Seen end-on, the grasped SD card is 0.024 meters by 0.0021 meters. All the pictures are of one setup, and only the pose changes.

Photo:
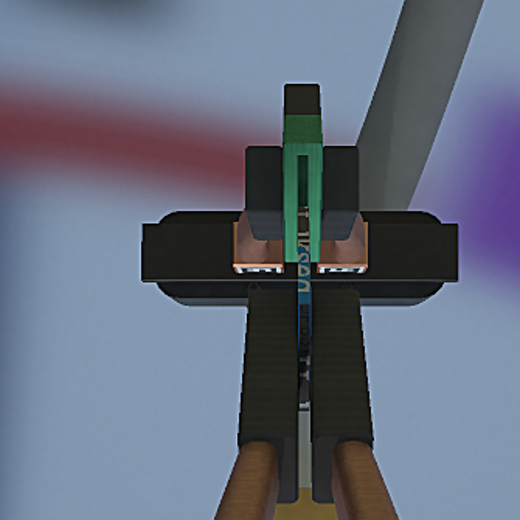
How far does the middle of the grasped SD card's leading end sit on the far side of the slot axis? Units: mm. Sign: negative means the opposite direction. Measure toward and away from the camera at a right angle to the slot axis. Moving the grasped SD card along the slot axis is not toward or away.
0.0
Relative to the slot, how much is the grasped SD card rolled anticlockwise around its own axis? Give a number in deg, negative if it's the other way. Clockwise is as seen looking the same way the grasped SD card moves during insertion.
0
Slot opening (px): (302, 205)
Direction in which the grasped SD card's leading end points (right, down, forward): [-0.01, -0.62, 0.79]

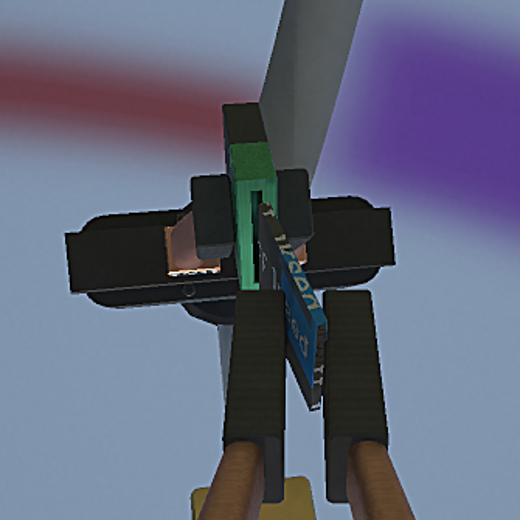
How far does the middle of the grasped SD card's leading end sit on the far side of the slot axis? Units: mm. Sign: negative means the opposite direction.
-6.4
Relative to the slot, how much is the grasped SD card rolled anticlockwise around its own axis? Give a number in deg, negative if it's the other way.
0
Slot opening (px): (258, 239)
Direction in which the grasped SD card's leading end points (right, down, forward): [-0.33, -0.71, 0.62]

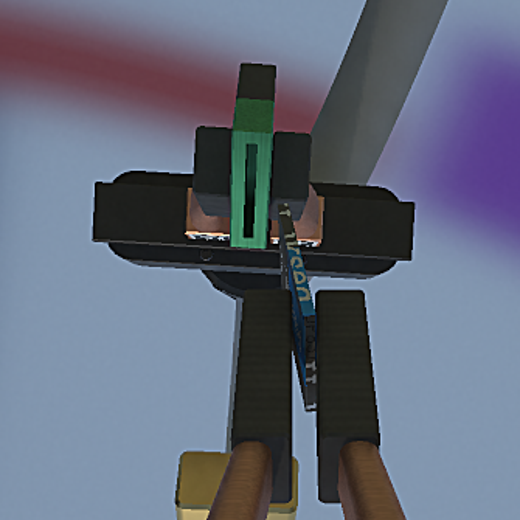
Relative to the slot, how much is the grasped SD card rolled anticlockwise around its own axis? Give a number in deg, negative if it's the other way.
6
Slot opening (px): (250, 193)
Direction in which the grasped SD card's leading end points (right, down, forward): [-0.15, -0.68, 0.72]

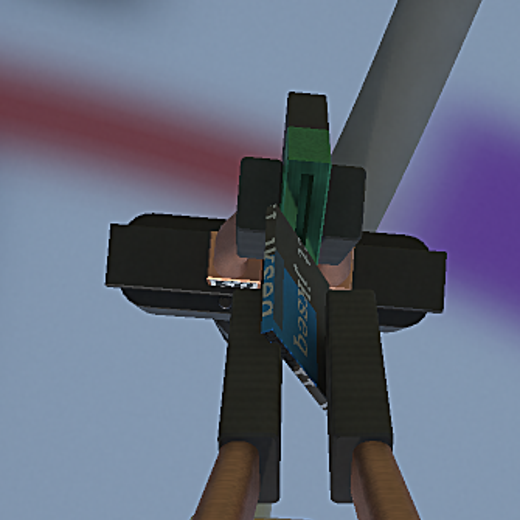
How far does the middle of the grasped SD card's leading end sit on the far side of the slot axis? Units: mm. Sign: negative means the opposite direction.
2.6
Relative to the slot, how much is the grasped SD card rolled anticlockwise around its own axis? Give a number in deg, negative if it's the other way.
32
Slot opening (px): (301, 229)
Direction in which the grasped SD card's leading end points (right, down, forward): [0.00, -0.74, 0.67]

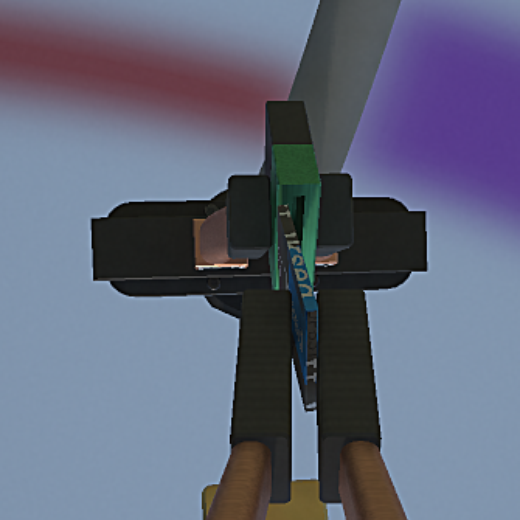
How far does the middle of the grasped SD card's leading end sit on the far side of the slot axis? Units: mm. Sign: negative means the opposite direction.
-0.9
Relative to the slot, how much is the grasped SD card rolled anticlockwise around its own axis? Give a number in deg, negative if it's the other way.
2
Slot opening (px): (296, 245)
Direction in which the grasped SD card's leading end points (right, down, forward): [-0.17, -0.65, 0.74]

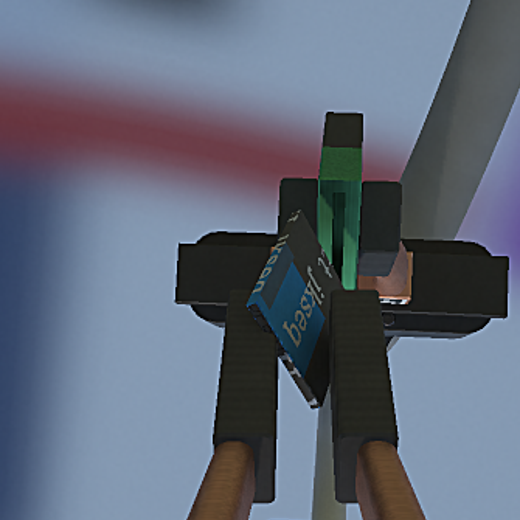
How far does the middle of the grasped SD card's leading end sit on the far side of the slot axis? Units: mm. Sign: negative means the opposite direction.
0.3
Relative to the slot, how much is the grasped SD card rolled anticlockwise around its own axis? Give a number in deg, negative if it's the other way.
28
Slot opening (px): (337, 245)
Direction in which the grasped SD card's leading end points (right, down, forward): [0.23, -0.59, 0.77]

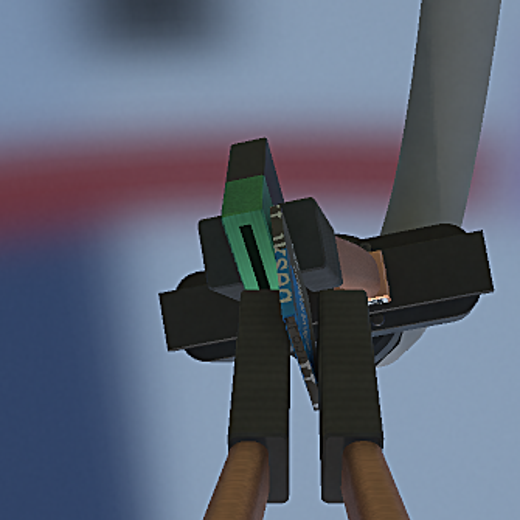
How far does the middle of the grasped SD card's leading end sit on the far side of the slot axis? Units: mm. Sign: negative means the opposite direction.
-6.5
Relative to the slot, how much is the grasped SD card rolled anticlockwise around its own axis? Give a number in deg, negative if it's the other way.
0
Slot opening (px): (260, 275)
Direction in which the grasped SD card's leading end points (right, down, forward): [-0.10, -0.67, 0.73]
